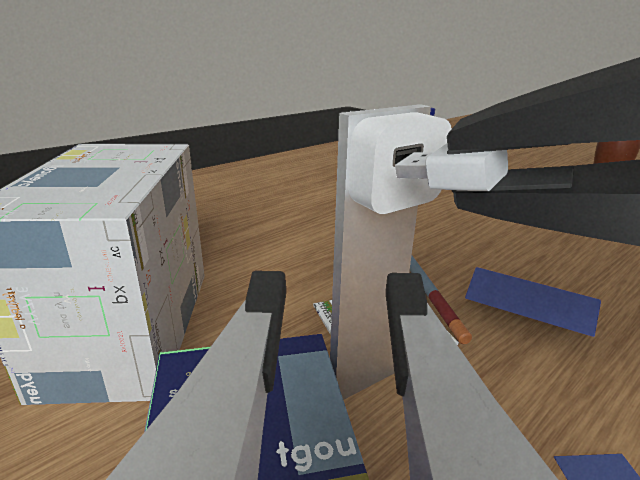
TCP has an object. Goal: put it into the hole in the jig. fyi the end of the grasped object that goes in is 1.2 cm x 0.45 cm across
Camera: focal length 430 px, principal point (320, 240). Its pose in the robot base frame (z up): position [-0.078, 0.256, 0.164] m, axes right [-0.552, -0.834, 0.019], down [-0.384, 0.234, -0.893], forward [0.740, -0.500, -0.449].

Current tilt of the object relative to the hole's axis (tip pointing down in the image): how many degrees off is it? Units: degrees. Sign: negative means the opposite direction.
16
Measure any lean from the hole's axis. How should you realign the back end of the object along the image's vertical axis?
Tilt it down
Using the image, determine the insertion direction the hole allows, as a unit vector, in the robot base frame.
[1.00, 0.00, 0.00]
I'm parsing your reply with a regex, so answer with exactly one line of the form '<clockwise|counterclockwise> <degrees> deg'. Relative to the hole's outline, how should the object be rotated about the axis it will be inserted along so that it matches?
clockwise 10 deg
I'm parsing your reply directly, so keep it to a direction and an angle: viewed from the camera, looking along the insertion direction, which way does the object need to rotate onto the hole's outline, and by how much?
clockwise 10°
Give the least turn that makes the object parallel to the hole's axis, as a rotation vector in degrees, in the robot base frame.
[0, -12, -14]
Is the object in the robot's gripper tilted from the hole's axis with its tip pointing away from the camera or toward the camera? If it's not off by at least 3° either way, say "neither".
toward
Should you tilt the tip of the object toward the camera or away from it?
away
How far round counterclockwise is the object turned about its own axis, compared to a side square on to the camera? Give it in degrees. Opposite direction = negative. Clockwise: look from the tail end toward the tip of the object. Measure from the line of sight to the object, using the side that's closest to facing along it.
21
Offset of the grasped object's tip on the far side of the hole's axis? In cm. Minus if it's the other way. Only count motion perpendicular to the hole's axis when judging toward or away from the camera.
-0.79
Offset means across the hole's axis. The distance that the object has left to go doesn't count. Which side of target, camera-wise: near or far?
Near.
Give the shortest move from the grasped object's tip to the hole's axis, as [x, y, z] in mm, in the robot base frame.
[0.0, -8.6, 0.3]
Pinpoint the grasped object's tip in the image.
(405, 165)
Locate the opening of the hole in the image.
(408, 155)
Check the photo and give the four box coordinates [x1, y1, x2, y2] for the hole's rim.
[394, 146, 421, 164]
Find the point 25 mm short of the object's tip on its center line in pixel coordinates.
(480, 165)
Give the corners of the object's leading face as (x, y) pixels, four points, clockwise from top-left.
(394, 165), (413, 152), (415, 165), (396, 178)
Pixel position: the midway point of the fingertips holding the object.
(455, 163)
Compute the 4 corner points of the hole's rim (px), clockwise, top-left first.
(395, 150), (421, 146), (420, 159), (394, 164)
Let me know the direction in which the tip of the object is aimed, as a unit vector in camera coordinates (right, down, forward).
[-0.73, -0.12, 0.68]
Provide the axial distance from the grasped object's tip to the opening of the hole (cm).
0.76 cm
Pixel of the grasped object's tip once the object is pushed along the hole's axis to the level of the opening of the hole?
(389, 159)
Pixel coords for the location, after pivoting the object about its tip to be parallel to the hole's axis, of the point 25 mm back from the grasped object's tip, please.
(466, 187)
